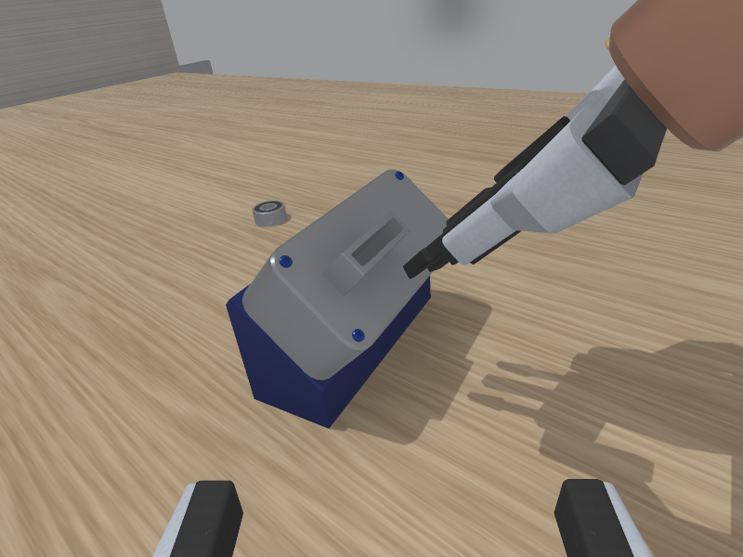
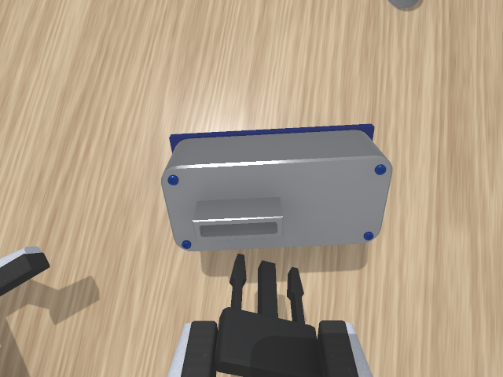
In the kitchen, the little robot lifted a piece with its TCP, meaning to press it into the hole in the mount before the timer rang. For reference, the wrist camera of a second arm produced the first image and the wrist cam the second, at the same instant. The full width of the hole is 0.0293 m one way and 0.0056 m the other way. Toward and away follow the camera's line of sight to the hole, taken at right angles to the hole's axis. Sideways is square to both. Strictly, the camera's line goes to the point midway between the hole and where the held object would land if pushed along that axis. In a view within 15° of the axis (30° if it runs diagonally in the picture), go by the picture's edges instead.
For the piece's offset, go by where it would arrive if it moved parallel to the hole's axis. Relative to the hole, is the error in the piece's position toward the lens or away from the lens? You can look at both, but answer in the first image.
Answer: Away from the lens
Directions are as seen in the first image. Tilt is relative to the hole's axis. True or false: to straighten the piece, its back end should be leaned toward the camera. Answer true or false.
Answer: false
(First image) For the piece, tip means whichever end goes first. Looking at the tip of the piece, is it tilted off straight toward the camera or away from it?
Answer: Away
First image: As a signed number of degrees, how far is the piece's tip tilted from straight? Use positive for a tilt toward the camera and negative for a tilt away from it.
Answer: -2°
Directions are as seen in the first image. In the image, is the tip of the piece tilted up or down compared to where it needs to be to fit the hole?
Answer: up
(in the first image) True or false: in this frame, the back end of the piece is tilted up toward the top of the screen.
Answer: False
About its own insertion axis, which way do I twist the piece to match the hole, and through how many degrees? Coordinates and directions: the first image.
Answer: Counterclockwise, through 21 degrees.
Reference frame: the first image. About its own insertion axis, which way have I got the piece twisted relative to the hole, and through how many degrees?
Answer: Clockwise, through 21 degrees.
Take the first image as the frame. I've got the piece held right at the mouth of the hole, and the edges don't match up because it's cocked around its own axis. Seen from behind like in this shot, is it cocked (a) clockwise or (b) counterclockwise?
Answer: a
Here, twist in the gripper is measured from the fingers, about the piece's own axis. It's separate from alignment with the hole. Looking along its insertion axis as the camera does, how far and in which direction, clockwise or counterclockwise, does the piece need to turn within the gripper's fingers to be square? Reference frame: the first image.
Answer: It needs to turn 20° counterclockwise in the fingers.
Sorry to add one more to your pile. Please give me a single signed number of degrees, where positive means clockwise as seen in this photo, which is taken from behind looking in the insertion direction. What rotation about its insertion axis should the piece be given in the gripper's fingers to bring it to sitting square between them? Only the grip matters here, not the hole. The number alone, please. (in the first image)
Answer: -20
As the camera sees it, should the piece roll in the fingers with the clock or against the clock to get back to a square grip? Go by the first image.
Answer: against the clock
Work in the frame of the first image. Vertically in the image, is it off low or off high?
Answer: Low
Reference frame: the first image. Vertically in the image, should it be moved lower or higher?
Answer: Higher
